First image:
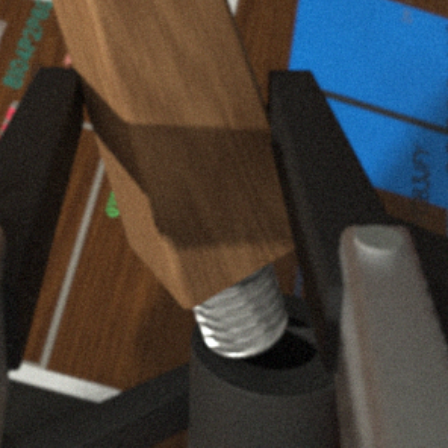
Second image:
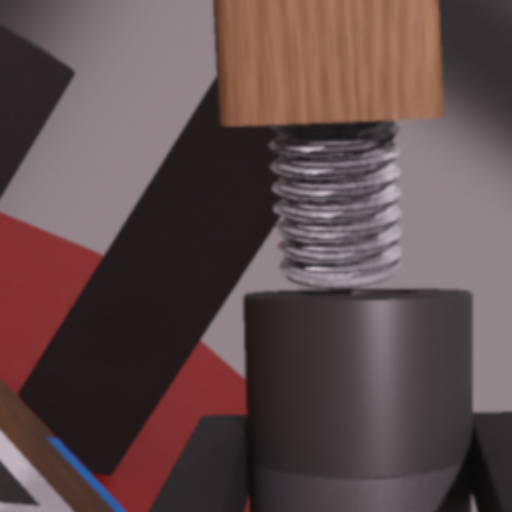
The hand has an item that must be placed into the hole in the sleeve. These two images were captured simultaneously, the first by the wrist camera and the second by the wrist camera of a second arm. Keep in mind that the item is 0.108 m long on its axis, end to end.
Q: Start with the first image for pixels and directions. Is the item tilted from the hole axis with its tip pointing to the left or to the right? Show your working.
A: Tip at (246, 326)
50 mm back along its center line: (167, 91)
If it were straight, that would be at (258, 64)
The difference has a component of 87.2 px to the left
At about 6.34 px/mm, that's 87.2 / 6.34 = 13.8 mm
Its rear end leans asin(13.8 / 50) = 16° that way, so its tip points to the right
Answer: right
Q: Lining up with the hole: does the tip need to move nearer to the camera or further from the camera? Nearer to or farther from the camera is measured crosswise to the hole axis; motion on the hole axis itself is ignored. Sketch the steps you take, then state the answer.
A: The first image: tip at (246, 326), hole at (274, 340)
The second image: tip at (340, 269), hole at (358, 292)
Let g be the gap along the axis, d the offset away from the first image's camera, and s the offset to the right in the first image
s ≈ -5.1 mm
In the first image it looks 2.0 mm out along the axis: 0.8 g + 0.6 d + 0.01 s = 2.0
In the second image it looks -2.2 mm across the axis (right is positive): -0.84 d + 0.55 s = -2.2
Solving: g = 3.1 mm, d = -0.7 mm
Answer: further
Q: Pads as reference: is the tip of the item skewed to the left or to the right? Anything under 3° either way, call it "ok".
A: right
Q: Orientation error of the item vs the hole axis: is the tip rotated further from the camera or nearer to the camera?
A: further
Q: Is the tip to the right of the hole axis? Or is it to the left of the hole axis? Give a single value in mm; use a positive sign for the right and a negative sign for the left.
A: -5.1
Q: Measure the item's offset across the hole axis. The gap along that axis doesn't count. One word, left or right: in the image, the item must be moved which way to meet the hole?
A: right
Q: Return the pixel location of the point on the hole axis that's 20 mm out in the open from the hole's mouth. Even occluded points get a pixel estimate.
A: (279, 244)
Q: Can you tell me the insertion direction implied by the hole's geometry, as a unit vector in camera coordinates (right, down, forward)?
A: [-0.02, 0.93, 0.36]
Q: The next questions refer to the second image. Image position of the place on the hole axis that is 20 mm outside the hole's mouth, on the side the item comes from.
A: (356, 136)
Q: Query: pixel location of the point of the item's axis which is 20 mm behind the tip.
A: (333, 107)
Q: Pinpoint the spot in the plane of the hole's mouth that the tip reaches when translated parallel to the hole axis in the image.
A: (341, 293)
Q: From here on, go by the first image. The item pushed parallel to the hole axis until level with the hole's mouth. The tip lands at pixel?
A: (245, 340)
